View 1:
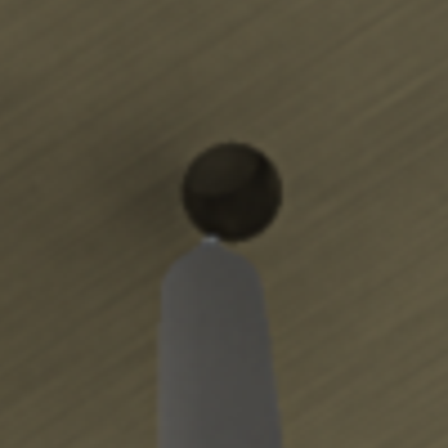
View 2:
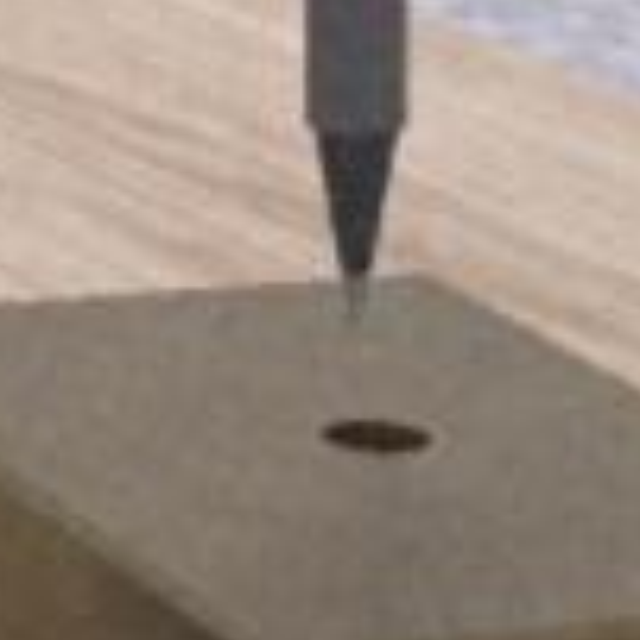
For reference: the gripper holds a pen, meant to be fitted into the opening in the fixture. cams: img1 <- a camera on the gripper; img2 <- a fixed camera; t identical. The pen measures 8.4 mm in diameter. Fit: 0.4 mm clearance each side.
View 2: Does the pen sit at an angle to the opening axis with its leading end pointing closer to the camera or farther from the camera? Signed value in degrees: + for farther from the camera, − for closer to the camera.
-3
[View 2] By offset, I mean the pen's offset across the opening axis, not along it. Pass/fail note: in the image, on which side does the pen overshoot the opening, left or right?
Left
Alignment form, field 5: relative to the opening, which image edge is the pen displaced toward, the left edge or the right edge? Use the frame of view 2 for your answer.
Left edge
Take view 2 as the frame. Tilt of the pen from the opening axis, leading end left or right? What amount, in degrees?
4° right
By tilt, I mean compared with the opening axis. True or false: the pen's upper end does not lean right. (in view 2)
true
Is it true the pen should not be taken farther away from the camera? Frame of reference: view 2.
Yes
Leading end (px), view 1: (209, 241)
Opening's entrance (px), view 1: (232, 193)
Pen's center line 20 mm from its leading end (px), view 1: (213, 309)
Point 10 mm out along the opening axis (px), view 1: (241, 214)
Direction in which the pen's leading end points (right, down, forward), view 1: [-0.07, -0.39, 0.92]
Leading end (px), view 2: (355, 323)
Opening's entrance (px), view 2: (376, 437)
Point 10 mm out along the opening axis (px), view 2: (385, 321)
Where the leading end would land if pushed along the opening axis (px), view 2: (347, 425)
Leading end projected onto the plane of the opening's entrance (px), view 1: (203, 221)
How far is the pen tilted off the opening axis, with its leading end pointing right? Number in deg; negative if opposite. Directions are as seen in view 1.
3
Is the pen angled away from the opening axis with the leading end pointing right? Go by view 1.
Yes
